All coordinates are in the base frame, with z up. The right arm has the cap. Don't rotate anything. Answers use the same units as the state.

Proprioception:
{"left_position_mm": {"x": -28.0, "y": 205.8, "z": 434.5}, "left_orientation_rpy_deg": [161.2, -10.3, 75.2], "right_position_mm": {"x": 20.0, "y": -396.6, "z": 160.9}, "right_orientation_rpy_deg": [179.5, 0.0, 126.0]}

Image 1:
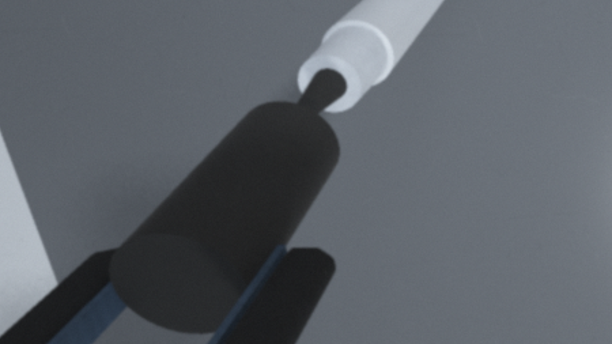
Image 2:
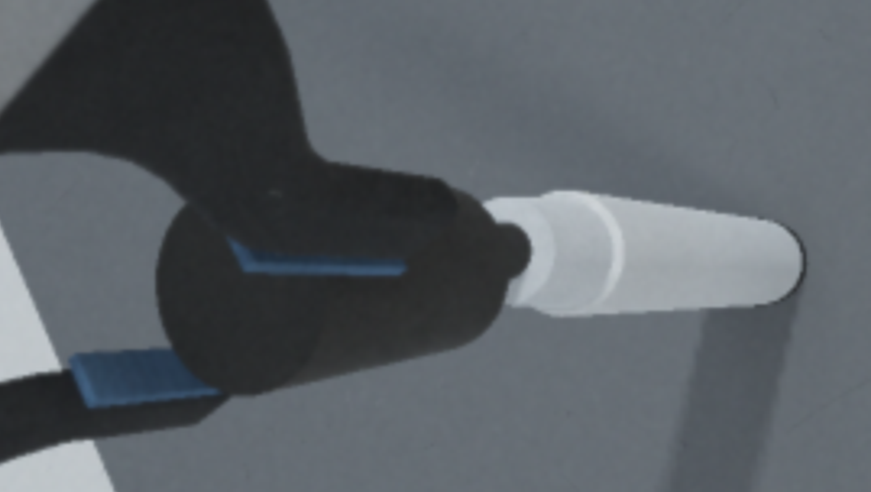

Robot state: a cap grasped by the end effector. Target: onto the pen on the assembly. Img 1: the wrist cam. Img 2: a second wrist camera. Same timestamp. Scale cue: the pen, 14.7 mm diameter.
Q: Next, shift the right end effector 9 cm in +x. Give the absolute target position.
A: {"x": 110.0, "y": -396.6, "z": 160.9}
